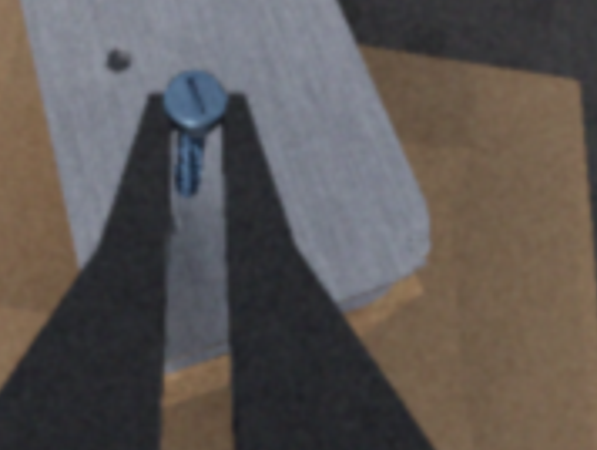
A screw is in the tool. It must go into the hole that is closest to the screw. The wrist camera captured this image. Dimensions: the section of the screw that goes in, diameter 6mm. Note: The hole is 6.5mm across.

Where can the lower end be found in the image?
(187, 185)

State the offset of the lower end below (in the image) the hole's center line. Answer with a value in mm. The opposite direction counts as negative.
-6

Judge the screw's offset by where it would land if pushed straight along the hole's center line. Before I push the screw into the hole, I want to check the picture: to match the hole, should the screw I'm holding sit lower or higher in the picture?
lower

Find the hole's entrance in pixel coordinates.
(163, 224)

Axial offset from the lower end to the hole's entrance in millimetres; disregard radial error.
Unclear when looking along the axis: roughly 0 to 23 mm. A side view would help.

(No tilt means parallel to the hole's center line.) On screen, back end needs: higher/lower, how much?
Lower, 6°

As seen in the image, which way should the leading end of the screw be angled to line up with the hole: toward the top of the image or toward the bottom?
top

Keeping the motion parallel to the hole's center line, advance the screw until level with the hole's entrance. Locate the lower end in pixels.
(186, 199)

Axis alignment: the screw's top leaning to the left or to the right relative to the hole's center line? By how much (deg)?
right, 1°

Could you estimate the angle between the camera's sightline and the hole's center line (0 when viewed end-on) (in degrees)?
13°

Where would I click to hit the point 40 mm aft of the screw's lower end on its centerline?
(194, 104)

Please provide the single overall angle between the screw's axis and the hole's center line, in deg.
6°
